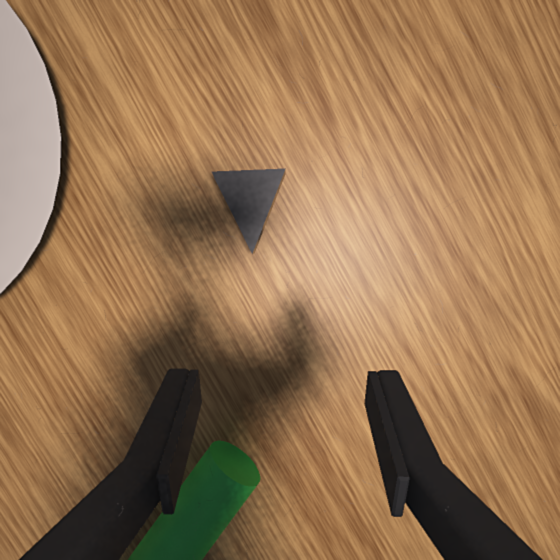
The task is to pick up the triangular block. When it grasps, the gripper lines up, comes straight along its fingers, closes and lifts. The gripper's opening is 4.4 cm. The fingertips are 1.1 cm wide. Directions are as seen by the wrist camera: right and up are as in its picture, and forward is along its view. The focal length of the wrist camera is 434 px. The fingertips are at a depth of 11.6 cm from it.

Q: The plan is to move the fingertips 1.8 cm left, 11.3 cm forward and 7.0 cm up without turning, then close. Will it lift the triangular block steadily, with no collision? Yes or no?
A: Yes

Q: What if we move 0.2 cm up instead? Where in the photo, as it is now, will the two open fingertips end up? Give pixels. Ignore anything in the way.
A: (200, 380) and (365, 381)

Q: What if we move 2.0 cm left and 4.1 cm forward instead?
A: (166, 358) and (288, 358)

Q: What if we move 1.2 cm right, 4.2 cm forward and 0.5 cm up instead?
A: (255, 343) and (377, 344)

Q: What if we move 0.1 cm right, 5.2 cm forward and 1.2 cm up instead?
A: (227, 322) and (340, 323)

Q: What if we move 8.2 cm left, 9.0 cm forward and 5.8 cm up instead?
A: (61, 217) and (154, 217)

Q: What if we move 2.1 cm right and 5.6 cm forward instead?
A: (278, 352) and (389, 352)
